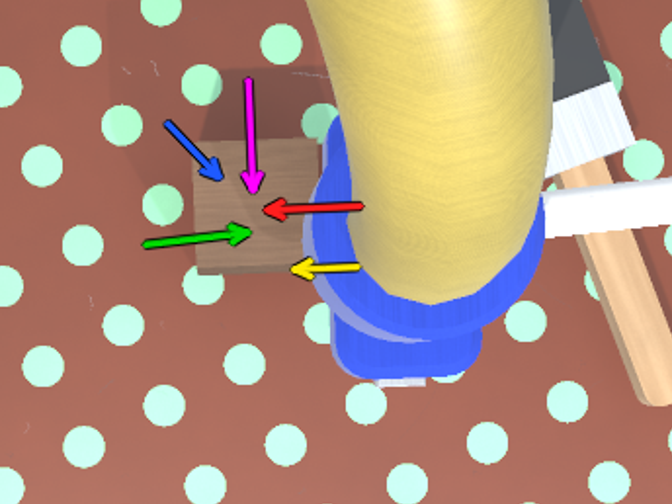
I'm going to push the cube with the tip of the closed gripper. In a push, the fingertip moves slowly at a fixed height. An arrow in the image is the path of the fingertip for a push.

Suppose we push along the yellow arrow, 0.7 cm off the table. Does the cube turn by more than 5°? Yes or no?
Yes
